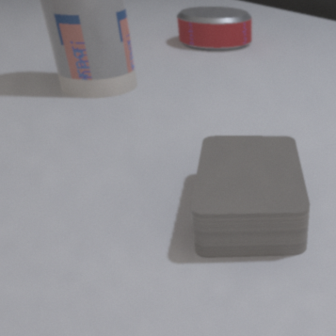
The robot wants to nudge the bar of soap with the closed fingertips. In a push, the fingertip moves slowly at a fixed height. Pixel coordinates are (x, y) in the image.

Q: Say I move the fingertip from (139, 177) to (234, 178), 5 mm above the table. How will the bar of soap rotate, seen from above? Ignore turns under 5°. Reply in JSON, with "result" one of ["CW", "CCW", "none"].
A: {"result": "CW"}
